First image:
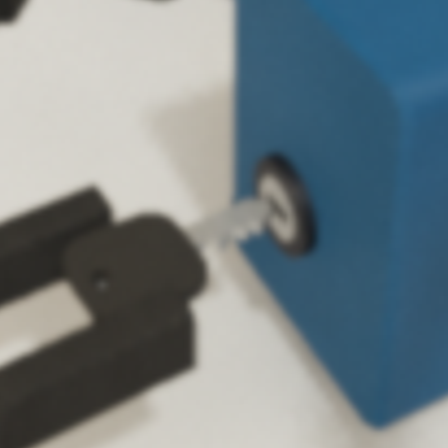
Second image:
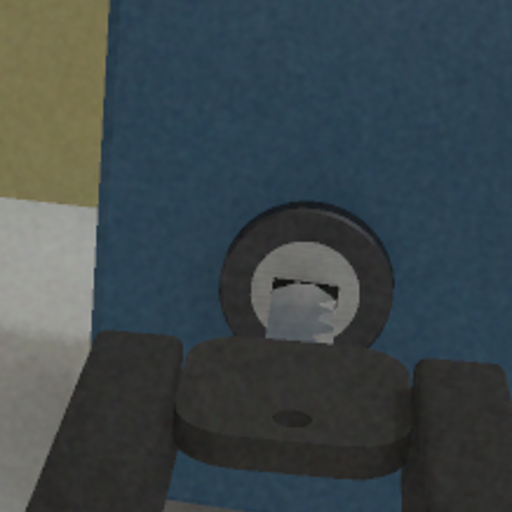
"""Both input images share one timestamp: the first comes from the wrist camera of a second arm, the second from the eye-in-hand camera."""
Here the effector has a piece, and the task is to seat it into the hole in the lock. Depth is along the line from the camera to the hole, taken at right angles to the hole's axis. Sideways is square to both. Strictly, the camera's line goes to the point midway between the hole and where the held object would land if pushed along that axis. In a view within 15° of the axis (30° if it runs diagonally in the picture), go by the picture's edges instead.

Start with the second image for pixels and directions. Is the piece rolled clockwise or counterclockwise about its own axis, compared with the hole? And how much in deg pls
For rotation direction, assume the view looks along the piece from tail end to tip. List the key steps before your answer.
Across its tip, its midline runs from (294, 293) to (313, 294)
Matched to the hole, that would run from (294, 293) to (313, 295)
So it's rolled about 2° counterclockwise
Answer: counterclockwise, 2 degrees
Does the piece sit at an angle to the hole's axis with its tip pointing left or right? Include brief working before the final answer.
Tip at (304, 294)
30 mm back along its center line: (294, 398)
If it were straight, that would be at (280, 396)
The difference has a component of 13.7 px right
At about 9.33 px/mm, that's 13.7 / 9.33 = 1.5 mm
Its tail end leans asin(1.5 / 30) = 3° that way, so its tip points left
Answer: left
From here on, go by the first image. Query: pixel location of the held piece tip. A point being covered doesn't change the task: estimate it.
(269, 209)
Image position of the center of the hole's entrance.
(277, 208)
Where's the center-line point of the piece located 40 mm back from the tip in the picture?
(93, 287)
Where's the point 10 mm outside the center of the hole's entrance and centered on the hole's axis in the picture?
(235, 225)
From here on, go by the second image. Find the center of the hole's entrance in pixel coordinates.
(304, 293)
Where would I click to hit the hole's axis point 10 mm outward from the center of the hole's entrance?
(298, 323)
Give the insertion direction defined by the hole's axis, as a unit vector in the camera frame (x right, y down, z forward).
[0.16, -0.47, 0.87]
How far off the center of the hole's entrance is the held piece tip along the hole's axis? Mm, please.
1.8 mm
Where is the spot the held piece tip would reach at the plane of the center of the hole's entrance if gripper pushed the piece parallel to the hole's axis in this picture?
(305, 288)
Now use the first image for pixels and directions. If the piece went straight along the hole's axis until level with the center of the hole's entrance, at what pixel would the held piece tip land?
(277, 206)
